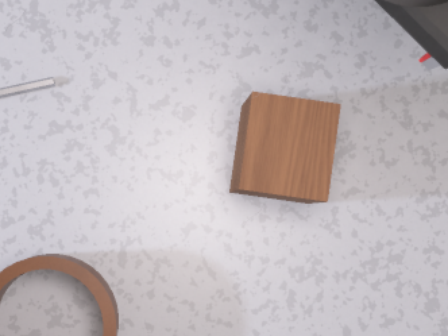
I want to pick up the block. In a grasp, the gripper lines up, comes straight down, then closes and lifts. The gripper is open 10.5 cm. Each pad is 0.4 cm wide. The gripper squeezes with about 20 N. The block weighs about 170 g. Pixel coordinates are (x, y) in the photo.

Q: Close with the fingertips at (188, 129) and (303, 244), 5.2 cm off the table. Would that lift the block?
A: No
